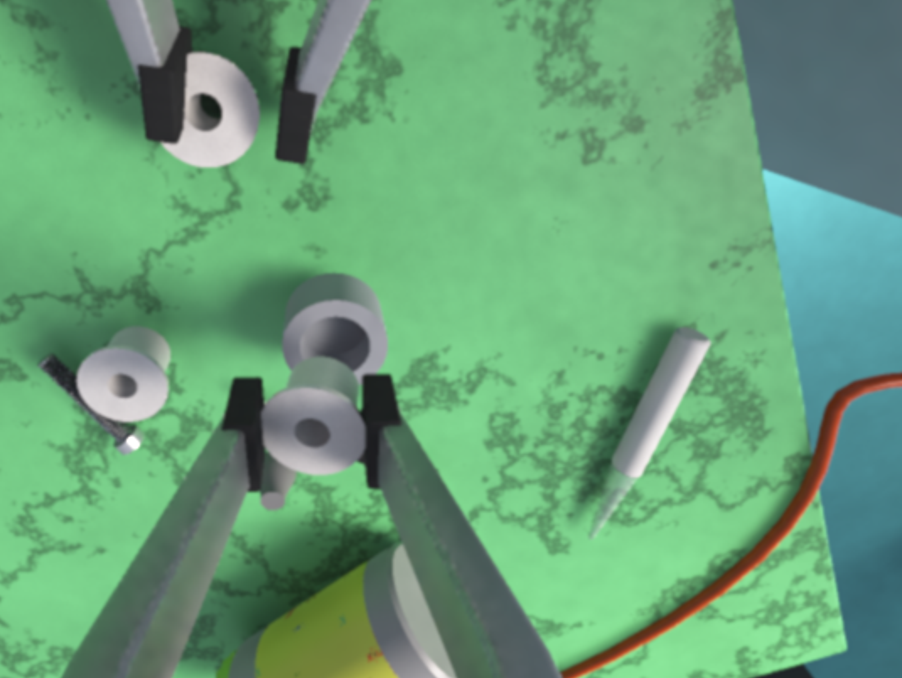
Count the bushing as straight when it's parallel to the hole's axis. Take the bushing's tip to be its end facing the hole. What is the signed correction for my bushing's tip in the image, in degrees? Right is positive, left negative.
-9°

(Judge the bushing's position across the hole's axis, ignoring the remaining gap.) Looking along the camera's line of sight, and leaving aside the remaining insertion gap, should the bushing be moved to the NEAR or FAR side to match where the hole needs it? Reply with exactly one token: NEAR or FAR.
NEAR

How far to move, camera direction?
5.1 mm toward the camera.

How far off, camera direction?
5.1 mm too far from the camera.

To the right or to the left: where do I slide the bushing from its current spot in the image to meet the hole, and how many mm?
To the right, 4.7 mm

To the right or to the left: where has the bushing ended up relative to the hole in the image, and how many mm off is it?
To the left, 4.7 mm

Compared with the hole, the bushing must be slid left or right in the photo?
Right
